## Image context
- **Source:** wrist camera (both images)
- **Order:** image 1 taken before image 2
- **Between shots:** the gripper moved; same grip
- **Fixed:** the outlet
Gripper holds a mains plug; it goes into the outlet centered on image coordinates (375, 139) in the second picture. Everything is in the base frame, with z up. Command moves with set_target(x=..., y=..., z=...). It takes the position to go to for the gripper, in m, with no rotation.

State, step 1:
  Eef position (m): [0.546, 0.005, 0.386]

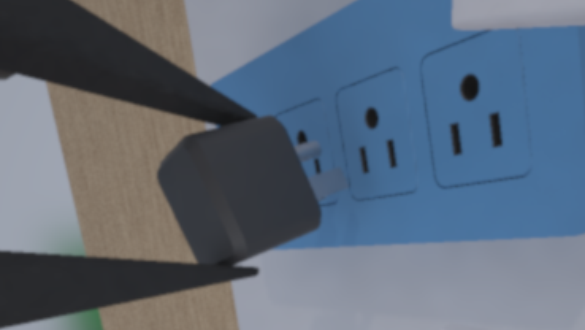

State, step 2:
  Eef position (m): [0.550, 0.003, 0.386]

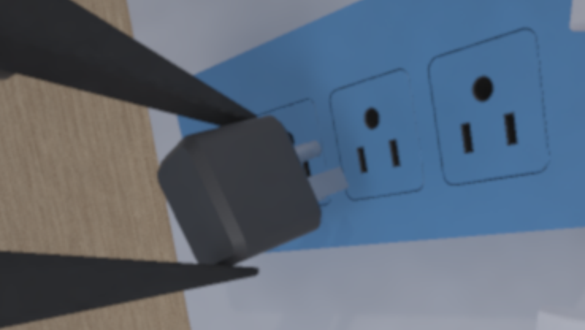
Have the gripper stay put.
set_target(x=0.550, y=0.003, z=0.386)

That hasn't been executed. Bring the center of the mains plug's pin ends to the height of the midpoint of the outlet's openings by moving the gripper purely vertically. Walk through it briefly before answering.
Now at [0.550, 0.003, 0.386]
Move by [0.000, 0.000, -0.010]
x: 0.550 + 0.000 = 0.550
y: 0.003 + 0.000 = 0.003
z: 0.386 - 0.010 = 0.376
Answer: set_target(x=0.550, y=0.003, z=0.376)

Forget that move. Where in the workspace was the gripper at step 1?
[0.546, 0.005, 0.386]
